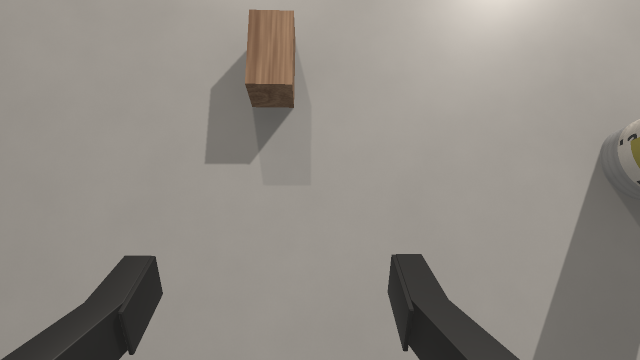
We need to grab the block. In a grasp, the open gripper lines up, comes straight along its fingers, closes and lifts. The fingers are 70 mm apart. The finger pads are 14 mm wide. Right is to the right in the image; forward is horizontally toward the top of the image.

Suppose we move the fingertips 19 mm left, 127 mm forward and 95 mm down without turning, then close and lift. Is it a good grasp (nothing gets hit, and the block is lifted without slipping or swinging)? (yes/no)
yes
